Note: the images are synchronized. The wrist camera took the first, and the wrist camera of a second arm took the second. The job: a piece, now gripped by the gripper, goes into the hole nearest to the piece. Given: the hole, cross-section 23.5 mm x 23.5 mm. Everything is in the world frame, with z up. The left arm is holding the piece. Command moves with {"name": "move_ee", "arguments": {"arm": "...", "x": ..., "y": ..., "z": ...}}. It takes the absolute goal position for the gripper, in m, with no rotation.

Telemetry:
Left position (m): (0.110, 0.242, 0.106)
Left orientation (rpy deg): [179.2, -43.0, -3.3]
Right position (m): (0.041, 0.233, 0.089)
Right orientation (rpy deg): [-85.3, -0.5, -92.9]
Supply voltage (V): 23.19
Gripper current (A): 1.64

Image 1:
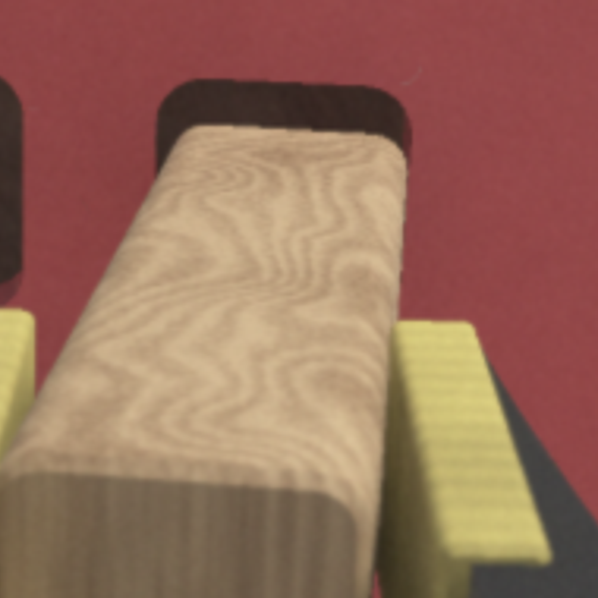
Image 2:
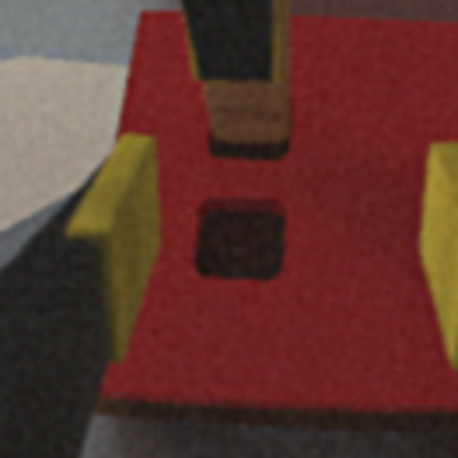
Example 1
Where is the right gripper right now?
(0.041, 0.233, 0.089)

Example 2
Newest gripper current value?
1.64 A

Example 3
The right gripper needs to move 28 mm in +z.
{"name": "move_ee", "arguments": {"arm": "right", "x": 0.041, "y": 0.233, "z": 0.117}}
